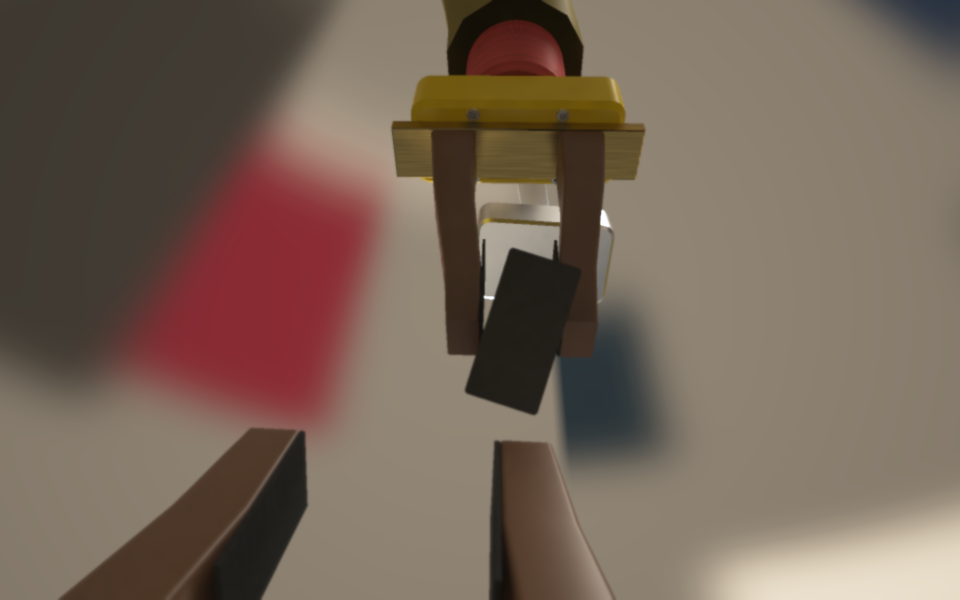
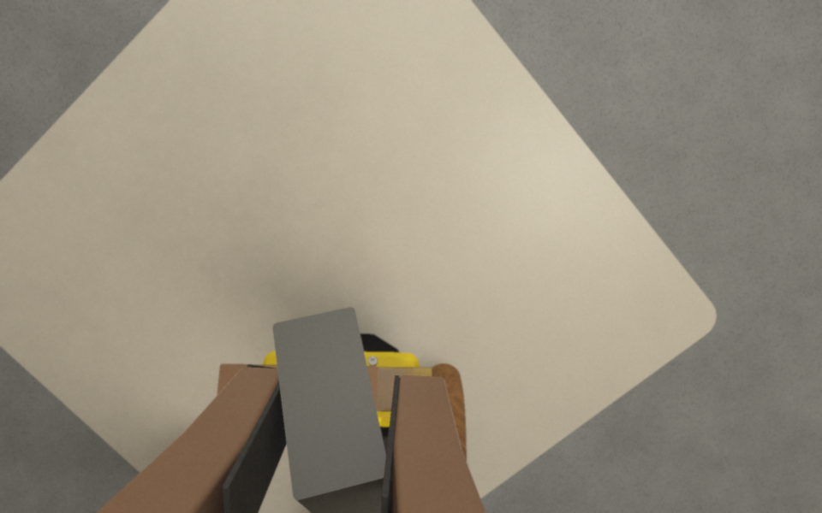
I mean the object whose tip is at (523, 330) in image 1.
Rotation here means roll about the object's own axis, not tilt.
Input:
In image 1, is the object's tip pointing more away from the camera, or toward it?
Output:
Toward
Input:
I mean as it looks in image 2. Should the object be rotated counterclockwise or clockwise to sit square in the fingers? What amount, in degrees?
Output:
Clockwise, 16.7°
